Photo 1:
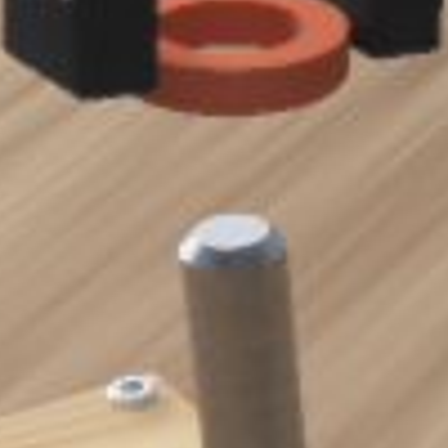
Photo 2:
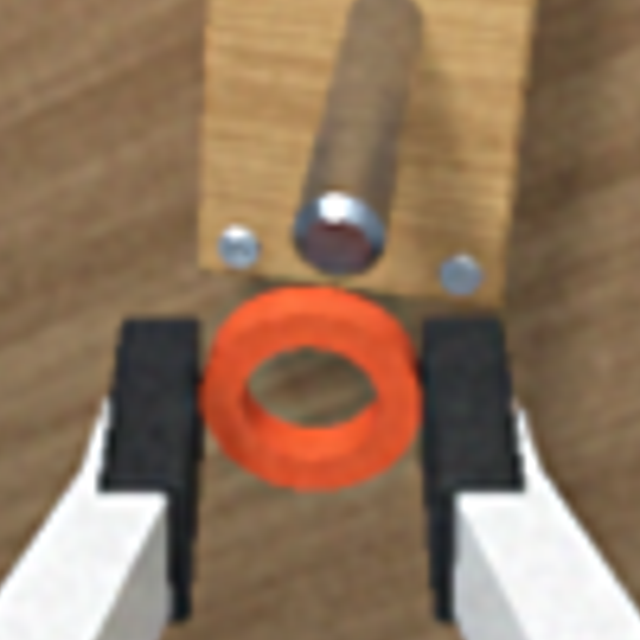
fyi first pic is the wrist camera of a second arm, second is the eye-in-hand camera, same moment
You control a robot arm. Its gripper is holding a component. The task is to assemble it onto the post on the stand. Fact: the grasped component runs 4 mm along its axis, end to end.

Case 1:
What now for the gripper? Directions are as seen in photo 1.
Swing the component's tail end 4 deg left, pivoting on its leading end. Move the component 1.3 mm left and 2.9 mm to the far side. Then push it straight on.
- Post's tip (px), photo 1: x=231, y=230
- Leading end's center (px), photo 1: x=230, y=73
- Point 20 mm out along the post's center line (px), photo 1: x=208, y=15
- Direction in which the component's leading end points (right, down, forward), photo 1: [-0.05, 0.86, 0.50]
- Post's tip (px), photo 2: x=336, y=246
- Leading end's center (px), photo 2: x=313, y=374
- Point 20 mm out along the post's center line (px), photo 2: x=308, y=373
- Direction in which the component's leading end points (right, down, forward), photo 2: [0.06, -0.42, 0.90]
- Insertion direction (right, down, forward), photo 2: [0.13, -0.42, 0.90]
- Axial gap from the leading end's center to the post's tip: 15.9 mm
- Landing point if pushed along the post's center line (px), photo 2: x=335, y=273
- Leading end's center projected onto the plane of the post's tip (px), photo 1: x=248, y=244
